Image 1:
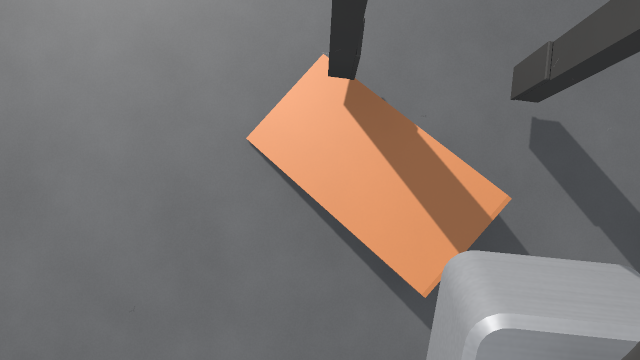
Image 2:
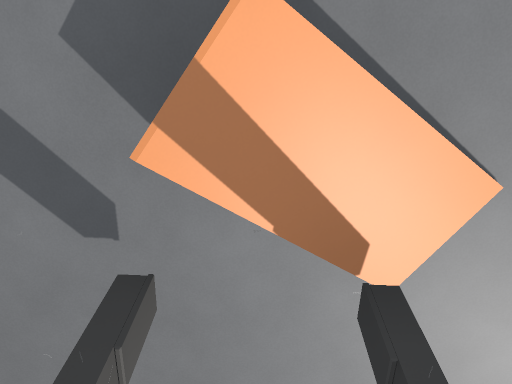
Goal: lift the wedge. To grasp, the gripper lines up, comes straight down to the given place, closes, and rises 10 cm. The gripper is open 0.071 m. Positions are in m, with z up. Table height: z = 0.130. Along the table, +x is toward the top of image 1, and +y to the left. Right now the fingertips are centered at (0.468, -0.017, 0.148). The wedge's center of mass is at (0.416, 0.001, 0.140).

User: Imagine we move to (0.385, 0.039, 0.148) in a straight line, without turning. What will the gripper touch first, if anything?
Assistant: The wedge
